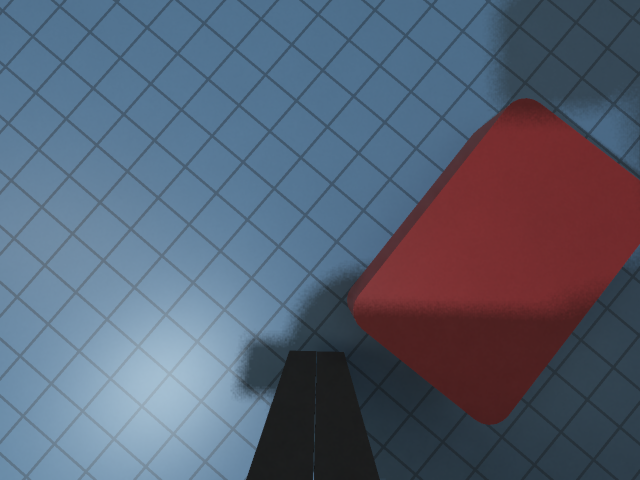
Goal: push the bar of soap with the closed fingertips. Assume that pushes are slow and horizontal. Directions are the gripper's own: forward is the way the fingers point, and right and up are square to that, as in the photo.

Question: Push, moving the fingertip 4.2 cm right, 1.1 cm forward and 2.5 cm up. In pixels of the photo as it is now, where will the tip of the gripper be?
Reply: (457, 274)

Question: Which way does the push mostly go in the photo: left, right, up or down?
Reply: right

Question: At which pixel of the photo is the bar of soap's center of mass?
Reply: (488, 258)

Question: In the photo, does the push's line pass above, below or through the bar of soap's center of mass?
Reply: Through it

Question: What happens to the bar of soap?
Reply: It slides along with almost no turn.

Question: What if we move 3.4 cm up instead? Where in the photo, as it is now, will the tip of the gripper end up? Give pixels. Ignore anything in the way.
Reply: (319, 259)

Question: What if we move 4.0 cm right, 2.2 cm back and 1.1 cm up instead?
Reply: (487, 394)
